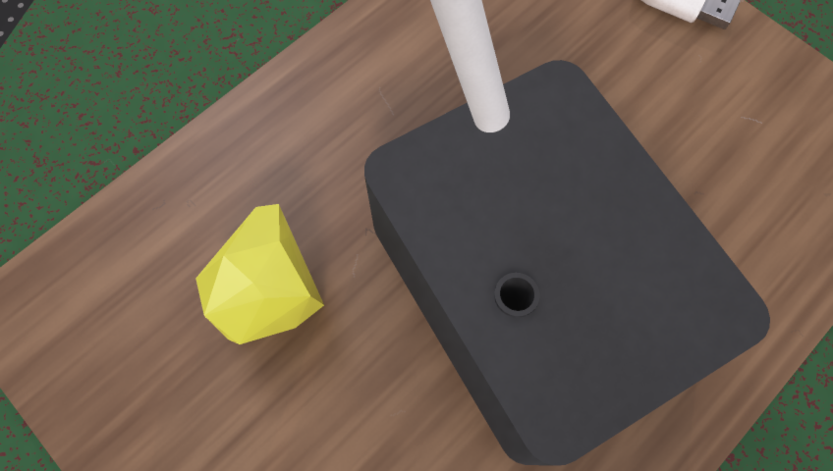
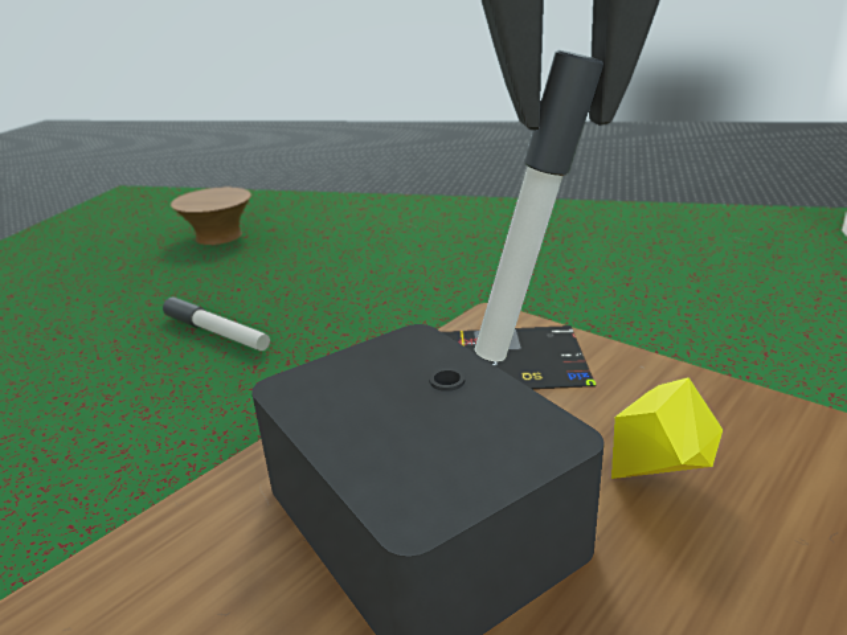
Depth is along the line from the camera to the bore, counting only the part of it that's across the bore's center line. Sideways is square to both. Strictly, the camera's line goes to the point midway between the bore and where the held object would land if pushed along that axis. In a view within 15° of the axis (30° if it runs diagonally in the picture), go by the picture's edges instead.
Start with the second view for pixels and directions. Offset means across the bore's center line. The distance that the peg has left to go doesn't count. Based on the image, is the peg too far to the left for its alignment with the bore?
No
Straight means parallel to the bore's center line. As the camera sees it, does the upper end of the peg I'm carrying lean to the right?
Yes
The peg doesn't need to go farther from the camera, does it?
Yes, it does.
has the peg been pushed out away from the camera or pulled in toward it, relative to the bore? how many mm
pulled in toward the camera, 33.7 mm
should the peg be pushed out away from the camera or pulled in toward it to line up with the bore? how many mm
pushed out away from the camera, 33.7 mm
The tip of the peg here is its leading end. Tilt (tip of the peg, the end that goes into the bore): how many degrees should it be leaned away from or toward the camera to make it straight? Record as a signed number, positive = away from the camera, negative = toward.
2°
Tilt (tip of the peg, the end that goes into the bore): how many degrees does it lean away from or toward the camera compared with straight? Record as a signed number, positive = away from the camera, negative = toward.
-2°
